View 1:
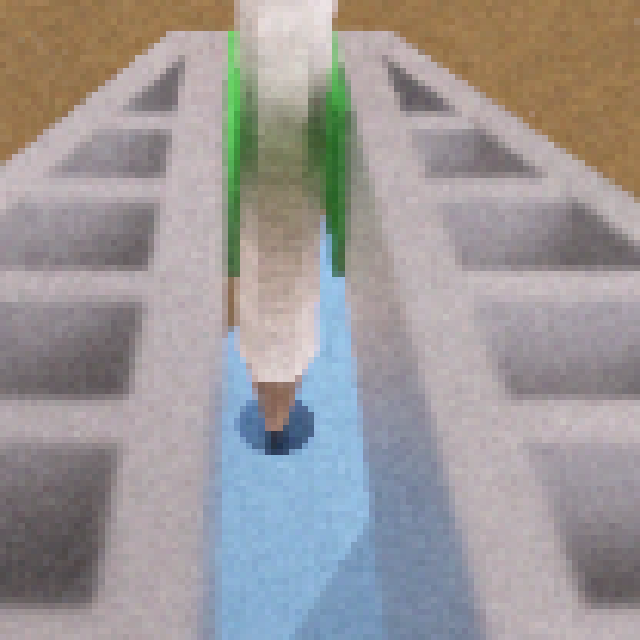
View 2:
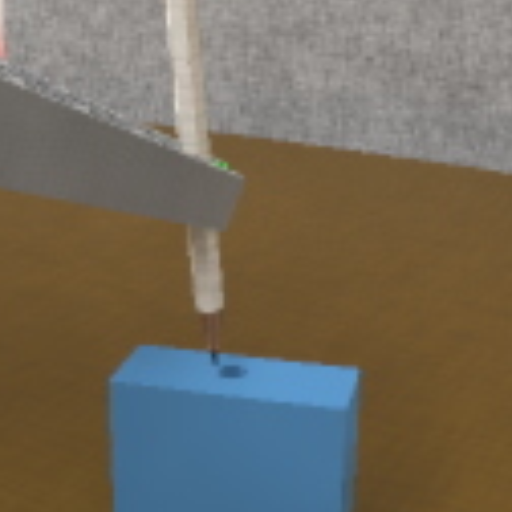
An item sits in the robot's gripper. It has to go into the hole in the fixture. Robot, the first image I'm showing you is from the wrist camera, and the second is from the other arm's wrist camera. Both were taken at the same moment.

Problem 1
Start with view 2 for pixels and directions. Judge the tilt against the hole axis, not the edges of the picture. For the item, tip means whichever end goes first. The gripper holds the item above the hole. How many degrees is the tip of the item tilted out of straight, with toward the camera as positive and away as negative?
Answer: -1.9°
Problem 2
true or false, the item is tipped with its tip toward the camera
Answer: false
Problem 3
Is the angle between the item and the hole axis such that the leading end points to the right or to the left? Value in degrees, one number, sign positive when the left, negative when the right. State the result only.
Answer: -5.6
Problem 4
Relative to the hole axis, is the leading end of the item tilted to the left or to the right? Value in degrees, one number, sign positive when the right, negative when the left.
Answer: 5.6
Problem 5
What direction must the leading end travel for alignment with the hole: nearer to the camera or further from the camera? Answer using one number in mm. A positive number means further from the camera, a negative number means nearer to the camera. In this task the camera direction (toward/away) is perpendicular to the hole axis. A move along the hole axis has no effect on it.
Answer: 1.0
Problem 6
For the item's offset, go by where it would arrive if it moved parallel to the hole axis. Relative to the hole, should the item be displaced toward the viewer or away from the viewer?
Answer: Away from the viewer
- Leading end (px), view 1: [274, 442]
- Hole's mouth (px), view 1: [276, 423]
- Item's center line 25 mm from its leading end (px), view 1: [278, 295]
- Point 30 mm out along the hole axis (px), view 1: [279, 221]
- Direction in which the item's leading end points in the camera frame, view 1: [0.00, 0.72, 0.69]
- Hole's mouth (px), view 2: [231, 372]
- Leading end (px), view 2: [215, 364]
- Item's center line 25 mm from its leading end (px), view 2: [206, 273]
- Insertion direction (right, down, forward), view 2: [-0.03, 0.95, 0.32]
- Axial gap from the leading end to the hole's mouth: 2.5 mm
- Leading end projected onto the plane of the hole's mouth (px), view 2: [215, 373]
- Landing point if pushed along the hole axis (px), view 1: [274, 457]
